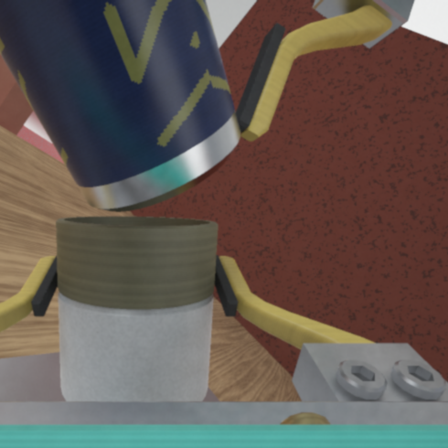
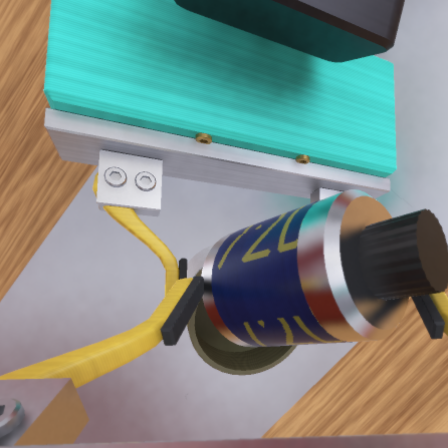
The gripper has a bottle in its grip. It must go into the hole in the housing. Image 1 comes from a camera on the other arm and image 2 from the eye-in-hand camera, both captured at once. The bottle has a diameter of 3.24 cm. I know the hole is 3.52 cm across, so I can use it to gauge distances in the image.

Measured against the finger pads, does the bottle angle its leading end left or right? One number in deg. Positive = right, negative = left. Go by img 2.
-50
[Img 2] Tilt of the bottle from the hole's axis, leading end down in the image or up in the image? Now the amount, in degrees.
Down, 17°
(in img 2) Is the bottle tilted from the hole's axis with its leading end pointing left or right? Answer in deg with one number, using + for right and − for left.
-28
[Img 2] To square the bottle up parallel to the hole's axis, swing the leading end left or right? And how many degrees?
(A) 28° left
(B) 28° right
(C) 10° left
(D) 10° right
B
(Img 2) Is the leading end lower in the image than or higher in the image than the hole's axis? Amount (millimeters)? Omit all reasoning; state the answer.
Higher, 13 mm
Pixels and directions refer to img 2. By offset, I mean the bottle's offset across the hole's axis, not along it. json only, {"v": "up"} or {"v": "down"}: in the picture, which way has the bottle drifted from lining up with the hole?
{"v": "up"}
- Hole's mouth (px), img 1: (137, 220)
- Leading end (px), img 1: (162, 172)
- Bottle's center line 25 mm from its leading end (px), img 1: (104, 33)
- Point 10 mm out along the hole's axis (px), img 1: (138, 178)
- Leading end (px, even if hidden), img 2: (248, 289)
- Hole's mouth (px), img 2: (252, 319)
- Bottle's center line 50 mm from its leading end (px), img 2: (413, 254)
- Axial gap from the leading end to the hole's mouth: 10 mm
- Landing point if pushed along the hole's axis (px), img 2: (240, 280)
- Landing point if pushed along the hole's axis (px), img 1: (161, 224)
